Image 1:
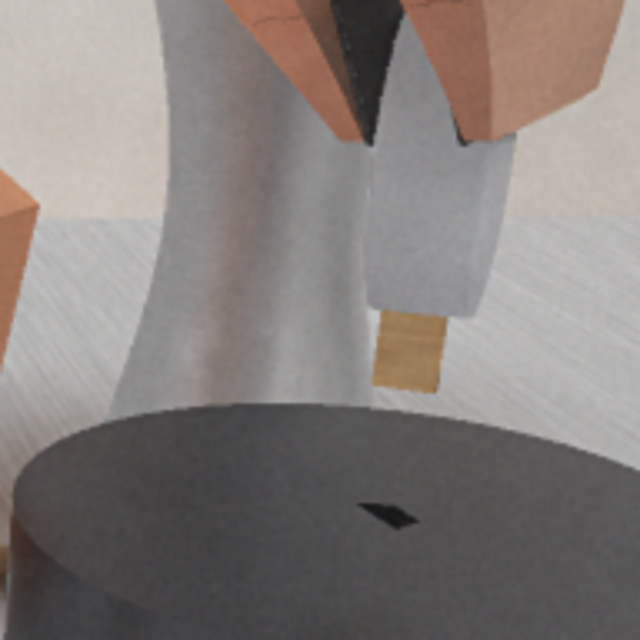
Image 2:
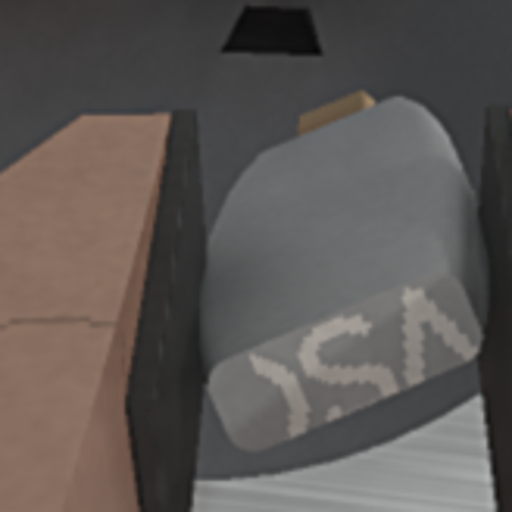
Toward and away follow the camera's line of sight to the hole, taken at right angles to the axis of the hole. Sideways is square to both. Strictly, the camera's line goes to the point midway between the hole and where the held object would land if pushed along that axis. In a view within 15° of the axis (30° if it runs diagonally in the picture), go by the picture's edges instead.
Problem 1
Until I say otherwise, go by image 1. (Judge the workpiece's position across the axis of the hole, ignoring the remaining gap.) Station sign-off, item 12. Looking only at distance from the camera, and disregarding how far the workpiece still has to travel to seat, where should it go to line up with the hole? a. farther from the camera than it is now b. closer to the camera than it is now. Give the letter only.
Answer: a
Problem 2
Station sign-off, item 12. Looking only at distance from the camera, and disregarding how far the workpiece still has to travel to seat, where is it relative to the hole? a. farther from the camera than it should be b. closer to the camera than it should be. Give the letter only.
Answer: b
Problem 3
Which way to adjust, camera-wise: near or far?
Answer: Far.
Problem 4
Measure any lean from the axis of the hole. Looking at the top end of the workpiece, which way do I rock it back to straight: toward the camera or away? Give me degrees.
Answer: Toward the camera, 13°
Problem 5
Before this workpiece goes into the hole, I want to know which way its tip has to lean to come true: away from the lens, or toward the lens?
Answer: Away from the lens
